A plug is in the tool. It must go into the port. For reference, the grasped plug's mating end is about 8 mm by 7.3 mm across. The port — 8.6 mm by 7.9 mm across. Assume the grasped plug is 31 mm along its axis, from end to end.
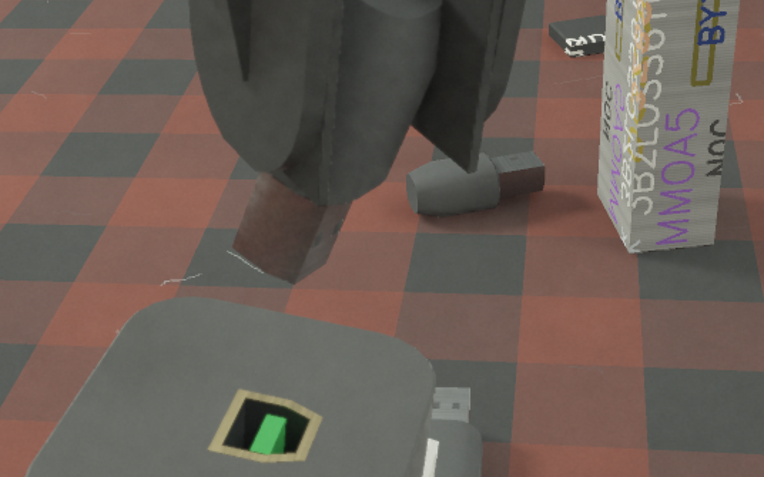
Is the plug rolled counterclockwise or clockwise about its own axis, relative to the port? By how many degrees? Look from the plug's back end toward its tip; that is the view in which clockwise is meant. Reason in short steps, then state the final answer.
Across its tip, its midline runs from (254, 235) to (309, 275)
Matched to the port, that would run from (249, 240) to (314, 270)
So it's rolled about 20° clockwise
Answer: Clockwise, 20 deg
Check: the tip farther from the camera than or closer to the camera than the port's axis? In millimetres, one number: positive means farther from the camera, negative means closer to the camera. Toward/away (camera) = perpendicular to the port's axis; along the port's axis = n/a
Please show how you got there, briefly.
Tip at (281, 255), port at (268, 428)
Gap along the axis ≈ 21.6 mm
Pushed straight in, it lands at (272, 419)
Its miss has a component of 9.9 px farther from the camera
Scale that way ≈ 5.86 px/mm
Offset = 9.9 / 5.86 = 1.7 mm
Answer: 1.7
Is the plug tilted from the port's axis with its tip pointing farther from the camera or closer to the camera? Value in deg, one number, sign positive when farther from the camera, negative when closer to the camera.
6
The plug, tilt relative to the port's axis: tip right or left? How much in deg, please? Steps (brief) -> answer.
Tip at (281, 255)
20 mm back along its center line: (347, 94)
If it were straight, that would be at (292, 74)
The difference has a component of 55.7 px right
At about 10.84 px/mm, that's 55.7 / 10.84 = 5.1 mm
Its back end leans asin(5.1 / 20) = 15° that way, so its tip points left
Answer: Left, 15 deg
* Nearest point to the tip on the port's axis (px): (277, 264)
